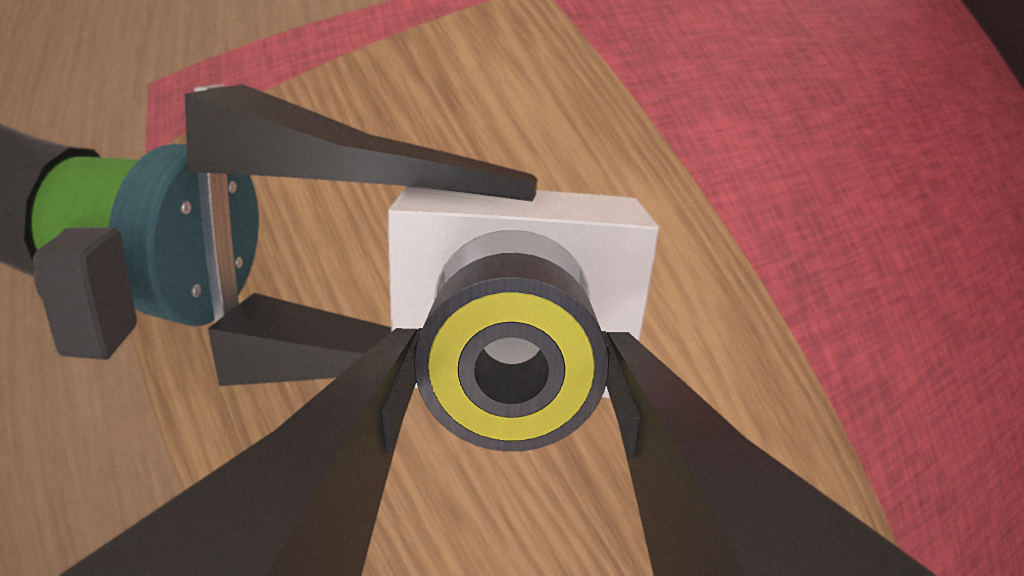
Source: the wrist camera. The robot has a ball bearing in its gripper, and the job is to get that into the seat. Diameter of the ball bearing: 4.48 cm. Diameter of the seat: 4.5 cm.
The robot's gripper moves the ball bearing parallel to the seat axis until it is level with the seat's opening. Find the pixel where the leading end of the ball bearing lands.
x=512, y=304
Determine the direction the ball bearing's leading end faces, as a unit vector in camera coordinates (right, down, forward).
[0.01, -0.30, 0.95]
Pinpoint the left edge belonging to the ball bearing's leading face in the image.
x=428, y=334
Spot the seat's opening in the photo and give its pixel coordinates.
x=512, y=304
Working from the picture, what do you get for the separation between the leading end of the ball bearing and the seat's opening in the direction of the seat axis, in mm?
18 mm
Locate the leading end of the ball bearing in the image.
x=512, y=334
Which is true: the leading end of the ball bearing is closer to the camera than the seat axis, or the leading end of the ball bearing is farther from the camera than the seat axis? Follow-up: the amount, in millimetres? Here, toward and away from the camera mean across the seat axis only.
0 mm
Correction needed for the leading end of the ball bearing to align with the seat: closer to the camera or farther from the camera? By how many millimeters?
0 mm
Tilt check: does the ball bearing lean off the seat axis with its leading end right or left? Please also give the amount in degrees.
0 deg
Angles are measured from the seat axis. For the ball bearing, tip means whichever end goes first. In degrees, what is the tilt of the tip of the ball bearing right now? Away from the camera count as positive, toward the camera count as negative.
+7°
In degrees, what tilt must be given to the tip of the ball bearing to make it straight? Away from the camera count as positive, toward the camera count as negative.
-7°
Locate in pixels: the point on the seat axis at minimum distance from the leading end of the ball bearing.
x=512, y=334
